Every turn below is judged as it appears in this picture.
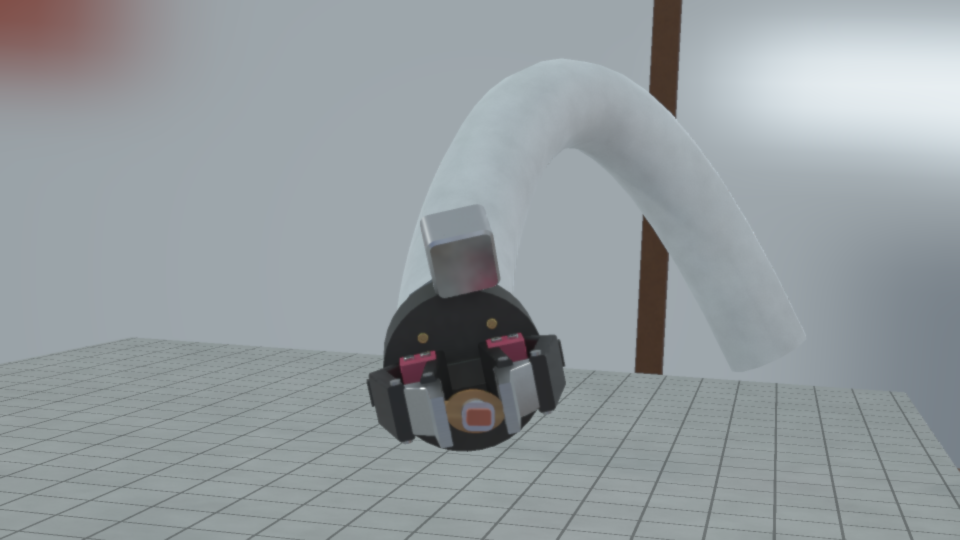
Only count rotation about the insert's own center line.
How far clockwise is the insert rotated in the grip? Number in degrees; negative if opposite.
12.3

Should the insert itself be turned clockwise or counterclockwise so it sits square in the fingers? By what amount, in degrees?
counterclockwise, 12.3°
